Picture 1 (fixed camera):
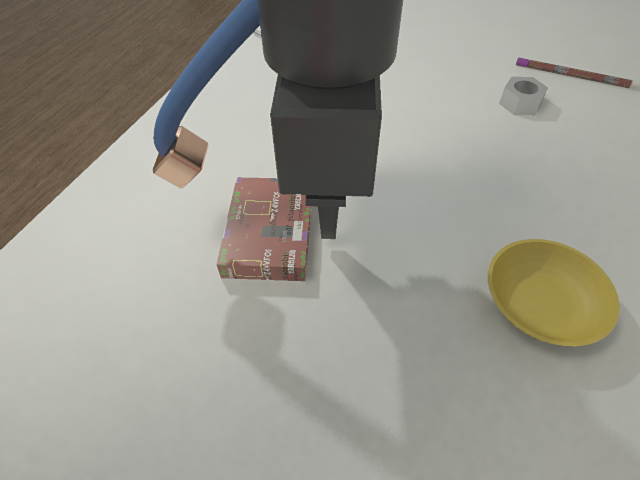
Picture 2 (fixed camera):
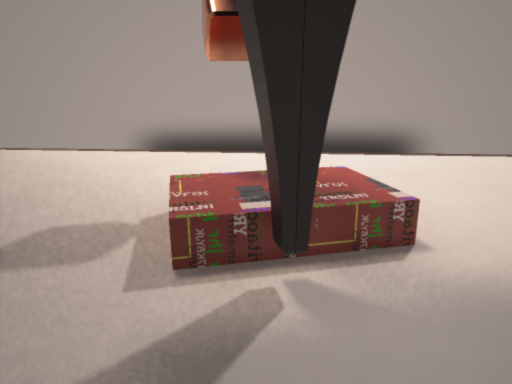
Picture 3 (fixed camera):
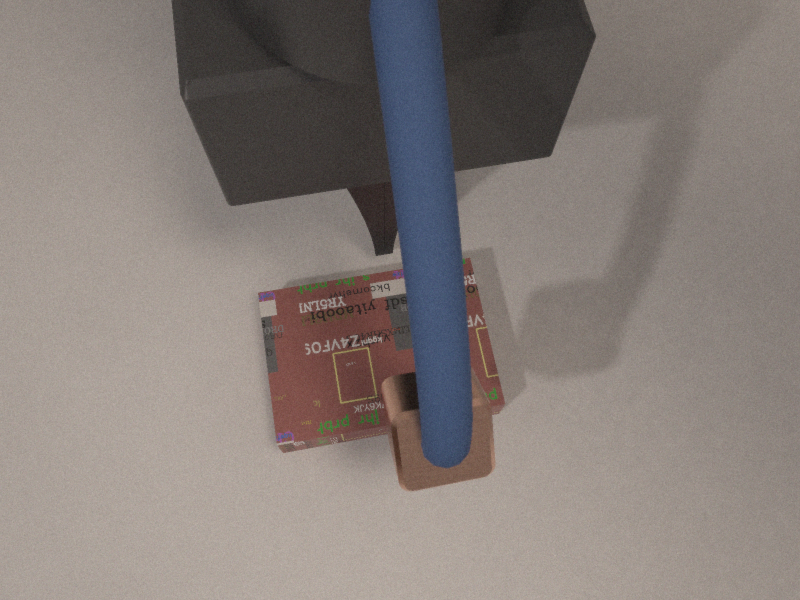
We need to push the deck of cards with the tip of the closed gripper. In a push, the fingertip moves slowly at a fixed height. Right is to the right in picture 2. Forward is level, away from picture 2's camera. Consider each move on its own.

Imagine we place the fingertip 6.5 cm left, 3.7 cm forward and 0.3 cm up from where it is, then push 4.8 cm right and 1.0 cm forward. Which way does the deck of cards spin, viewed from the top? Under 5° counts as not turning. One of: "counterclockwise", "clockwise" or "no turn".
no turn

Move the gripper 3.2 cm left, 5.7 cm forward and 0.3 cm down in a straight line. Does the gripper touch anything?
Yes.

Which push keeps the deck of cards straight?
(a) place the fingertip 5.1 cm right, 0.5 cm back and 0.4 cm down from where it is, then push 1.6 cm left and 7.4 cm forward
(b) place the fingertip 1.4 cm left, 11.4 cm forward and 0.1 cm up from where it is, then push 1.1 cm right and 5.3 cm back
(b)

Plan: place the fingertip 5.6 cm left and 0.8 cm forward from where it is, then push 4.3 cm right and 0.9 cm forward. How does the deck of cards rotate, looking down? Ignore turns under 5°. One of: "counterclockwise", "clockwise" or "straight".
counterclockwise

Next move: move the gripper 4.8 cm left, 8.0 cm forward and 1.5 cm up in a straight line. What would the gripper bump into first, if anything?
The deck of cards

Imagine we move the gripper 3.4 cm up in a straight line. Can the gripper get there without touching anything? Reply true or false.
true

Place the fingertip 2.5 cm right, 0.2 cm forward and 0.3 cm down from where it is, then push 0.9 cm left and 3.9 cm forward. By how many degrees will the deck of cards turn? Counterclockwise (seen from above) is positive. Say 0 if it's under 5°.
12

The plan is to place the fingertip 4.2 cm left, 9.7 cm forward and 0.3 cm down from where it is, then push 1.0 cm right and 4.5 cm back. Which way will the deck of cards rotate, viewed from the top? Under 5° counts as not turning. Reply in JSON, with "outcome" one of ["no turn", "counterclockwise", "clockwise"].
{"outcome": "counterclockwise"}

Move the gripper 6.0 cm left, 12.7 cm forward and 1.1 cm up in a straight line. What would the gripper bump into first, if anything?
The deck of cards
